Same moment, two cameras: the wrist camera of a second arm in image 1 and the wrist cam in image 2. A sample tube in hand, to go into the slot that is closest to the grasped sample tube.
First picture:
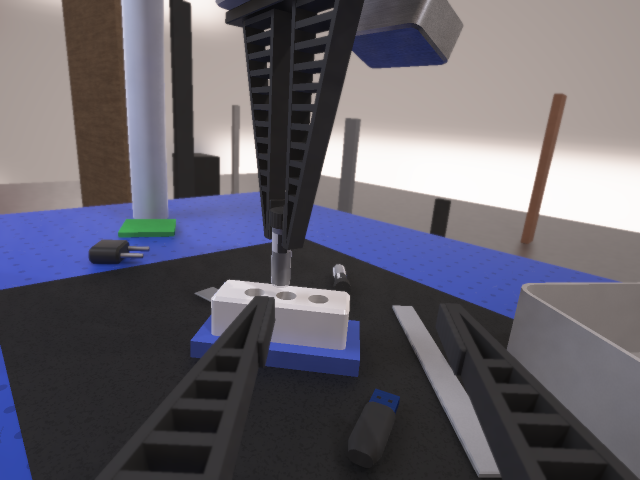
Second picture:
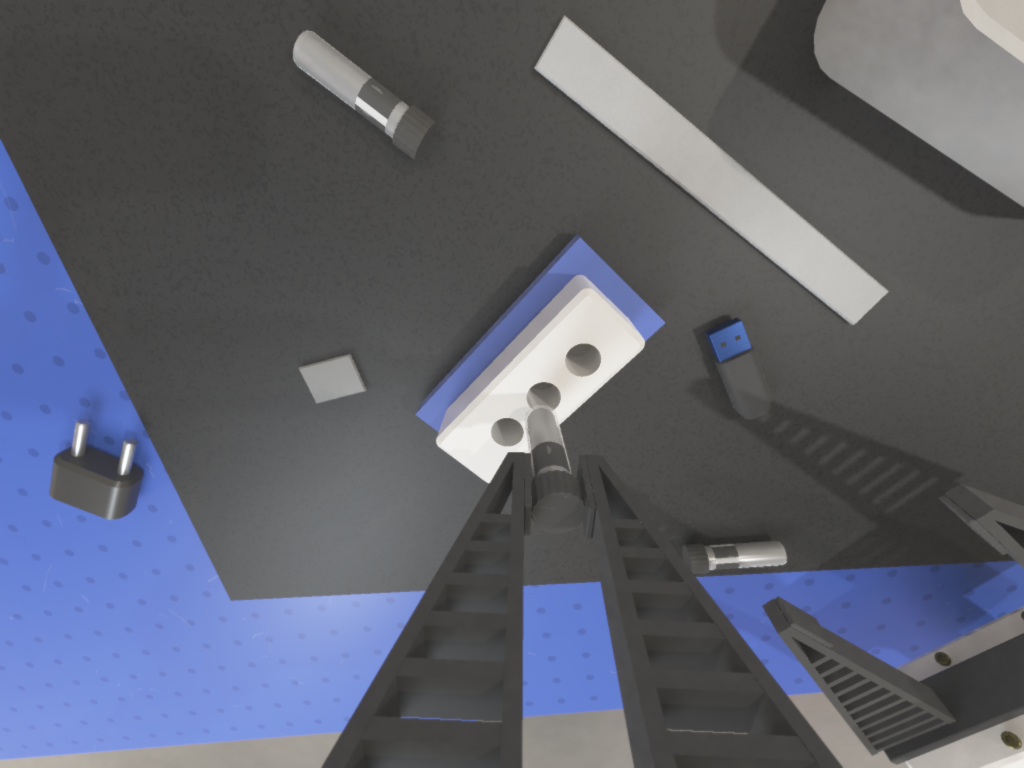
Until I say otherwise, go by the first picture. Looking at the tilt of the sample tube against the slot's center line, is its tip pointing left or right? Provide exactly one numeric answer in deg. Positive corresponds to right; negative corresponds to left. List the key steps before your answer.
Tip at (280, 284)
30 mm back along its center line: (282, 232)
If it were straight, that would be at (283, 231)
The difference has a component of 0.6 px left
At about 1.93 px/mm, that's 0.6 / 1.93 = 0.3 mm
Its rear end leans asin(0.3 / 30) = 1° that way, so its tip points right
=> 1

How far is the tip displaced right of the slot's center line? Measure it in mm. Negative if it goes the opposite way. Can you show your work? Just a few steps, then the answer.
Tip at (280, 284), slot at (286, 295)
Gap along the axis ≈ 7.2 mm
Pushed straight in, it lands at (280, 296)
Its miss has a component of 6.3 px left
Scale that way ≈ 1.82 px/mm
Offset = 6.3 / 1.82 = 3.5 mm
=> -3.5

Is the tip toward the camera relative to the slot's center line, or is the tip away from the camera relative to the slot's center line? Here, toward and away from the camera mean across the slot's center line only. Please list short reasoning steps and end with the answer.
The first picture: tip at (280, 284), slot at (286, 295)
The second picture: tip at (540, 417), slot at (543, 397)
Let g be the gap along the axis, d the offset away from the first picture's camera, and s the offset to the right in the first picture
s ≈ -3.5 mm
In the first picture it looks 6.2 mm out along the axis: 0.91 g + 0.42 d = 6.2
In the second picture it looks -1.5 mm across the axis (right is positive): -0.78 d + 0.62 s = -1.5
Solving: g = 7.2 mm, d = -0.9 mm
=> Toward

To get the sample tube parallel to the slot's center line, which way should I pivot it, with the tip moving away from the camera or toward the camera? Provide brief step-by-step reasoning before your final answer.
Tip at (280, 284)
30 mm back along its center line: (282, 232)
If it were straight, that would be at (283, 231)
The difference has a component of 1.4 px toward the camera
At about 0.51 px/mm, that's 1.4 / 0.51 = 2.7 mm
Its rear end leans asin(2.7 / 30) = 5° that way, so its tip points away from the camera
=> Toward
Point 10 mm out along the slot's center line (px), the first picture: (287, 278)
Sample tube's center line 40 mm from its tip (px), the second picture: (557, 507)
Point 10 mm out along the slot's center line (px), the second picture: (544, 412)
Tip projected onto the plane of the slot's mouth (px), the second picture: (539, 407)
